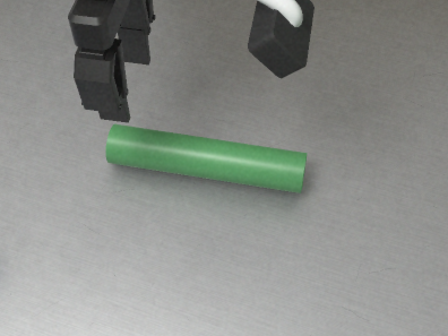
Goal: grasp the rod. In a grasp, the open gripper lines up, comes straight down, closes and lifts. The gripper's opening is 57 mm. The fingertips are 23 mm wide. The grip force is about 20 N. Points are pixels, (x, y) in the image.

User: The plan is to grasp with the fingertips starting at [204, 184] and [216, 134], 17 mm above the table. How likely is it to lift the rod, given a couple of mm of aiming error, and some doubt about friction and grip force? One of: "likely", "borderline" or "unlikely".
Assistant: likely
